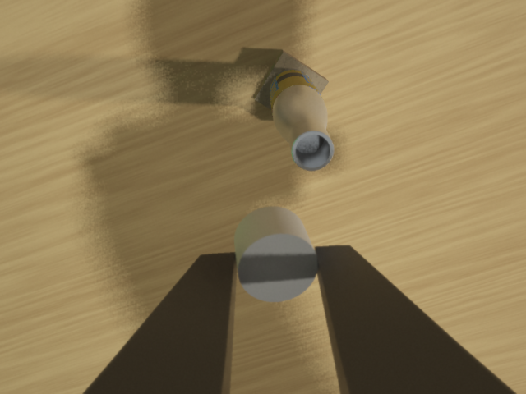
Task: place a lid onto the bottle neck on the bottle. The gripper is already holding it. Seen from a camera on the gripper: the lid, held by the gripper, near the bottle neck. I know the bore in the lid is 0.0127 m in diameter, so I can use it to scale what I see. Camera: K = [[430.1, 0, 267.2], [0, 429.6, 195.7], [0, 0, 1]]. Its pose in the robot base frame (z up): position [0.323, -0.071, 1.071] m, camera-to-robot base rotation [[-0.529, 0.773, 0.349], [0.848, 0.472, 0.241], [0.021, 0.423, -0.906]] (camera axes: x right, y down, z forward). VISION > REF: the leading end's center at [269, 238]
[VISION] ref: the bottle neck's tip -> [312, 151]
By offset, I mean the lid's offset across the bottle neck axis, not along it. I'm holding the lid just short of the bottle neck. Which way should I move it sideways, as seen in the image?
Right.
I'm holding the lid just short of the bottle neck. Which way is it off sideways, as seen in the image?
Left.
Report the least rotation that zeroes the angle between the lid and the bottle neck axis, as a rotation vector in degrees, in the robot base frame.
[5, 4, 0]
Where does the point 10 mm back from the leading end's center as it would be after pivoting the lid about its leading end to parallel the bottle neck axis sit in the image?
[271, 264]
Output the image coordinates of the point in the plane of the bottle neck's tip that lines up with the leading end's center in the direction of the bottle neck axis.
[267, 189]
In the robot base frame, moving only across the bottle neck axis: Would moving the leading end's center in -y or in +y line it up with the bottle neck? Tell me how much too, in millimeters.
4.3 mm +y
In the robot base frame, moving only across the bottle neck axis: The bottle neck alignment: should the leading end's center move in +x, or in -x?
-x
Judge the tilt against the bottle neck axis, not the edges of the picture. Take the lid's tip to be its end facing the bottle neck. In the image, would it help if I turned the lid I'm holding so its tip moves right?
Yes
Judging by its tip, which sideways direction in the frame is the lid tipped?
Left
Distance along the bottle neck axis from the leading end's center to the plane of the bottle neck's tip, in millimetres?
25.7 mm
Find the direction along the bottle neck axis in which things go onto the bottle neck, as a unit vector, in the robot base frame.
[0.00, 0.00, -1.00]
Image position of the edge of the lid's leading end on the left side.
[234, 246]
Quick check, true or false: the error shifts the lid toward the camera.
False
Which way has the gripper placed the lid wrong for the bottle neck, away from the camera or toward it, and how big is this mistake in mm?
Away from the camera, 8.3 mm.
